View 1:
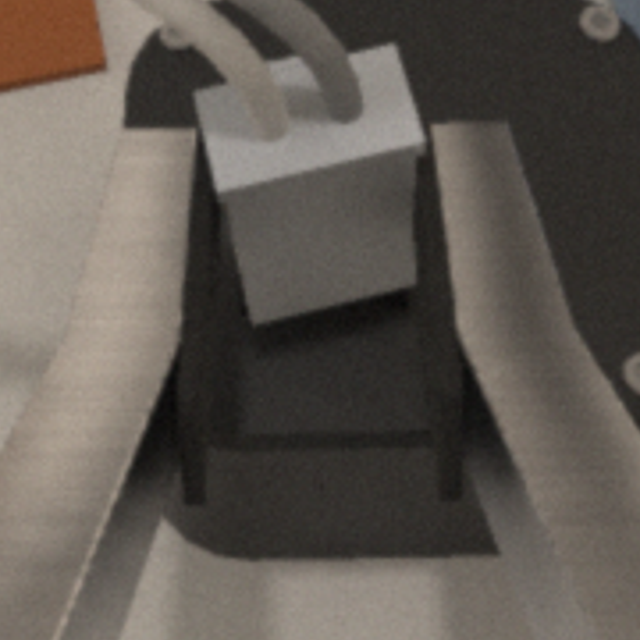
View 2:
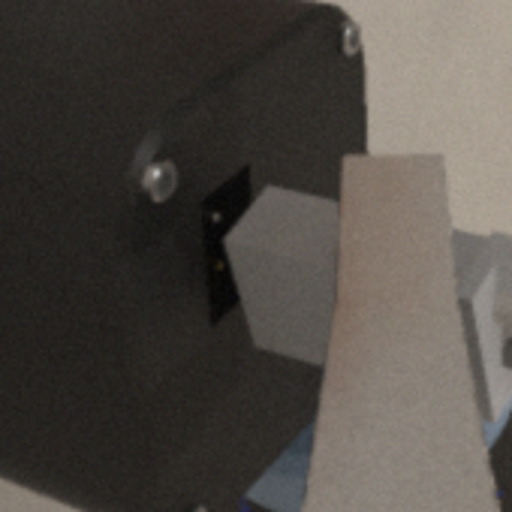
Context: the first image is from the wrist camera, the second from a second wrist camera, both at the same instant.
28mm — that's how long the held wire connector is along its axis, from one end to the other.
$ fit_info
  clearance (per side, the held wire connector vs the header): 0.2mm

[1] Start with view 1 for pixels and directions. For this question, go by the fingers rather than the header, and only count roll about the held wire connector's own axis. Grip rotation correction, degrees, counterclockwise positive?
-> -13°
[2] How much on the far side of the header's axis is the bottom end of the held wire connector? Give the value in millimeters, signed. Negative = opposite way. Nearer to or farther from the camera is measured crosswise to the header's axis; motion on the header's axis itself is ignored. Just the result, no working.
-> -1.8
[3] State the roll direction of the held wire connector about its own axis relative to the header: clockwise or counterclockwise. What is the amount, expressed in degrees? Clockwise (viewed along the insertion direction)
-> counterclockwise, 13 degrees
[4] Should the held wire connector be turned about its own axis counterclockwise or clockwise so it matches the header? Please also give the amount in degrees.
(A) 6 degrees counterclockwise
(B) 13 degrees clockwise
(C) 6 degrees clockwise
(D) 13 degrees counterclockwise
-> B
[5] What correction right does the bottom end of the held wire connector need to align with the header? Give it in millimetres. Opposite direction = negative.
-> -0.1
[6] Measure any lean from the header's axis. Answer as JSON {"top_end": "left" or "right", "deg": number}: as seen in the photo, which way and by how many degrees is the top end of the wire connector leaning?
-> {"top_end": "left", "deg": 2}
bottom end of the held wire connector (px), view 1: (323, 262)
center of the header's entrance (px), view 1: (322, 266)
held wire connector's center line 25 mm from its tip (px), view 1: (309, 132)
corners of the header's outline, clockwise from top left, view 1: (239, 222), (403, 219), (408, 310), (239, 313)
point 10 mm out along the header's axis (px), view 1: (321, 219)
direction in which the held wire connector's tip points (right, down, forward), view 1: [0.06, 0.60, 0.80]
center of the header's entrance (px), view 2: (229, 245)
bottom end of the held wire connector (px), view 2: (259, 265)
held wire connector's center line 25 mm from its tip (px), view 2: (477, 323)
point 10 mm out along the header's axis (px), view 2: (310, 269)
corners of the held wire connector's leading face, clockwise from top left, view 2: (265, 184), (294, 290), (253, 345), (221, 239)
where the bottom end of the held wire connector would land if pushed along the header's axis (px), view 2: (220, 254)
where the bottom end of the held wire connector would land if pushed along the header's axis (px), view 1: (324, 284)
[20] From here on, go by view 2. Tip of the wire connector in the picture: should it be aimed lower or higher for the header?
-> higher
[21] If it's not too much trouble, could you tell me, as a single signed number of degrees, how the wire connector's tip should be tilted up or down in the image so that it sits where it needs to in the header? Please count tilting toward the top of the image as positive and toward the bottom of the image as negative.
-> +2°
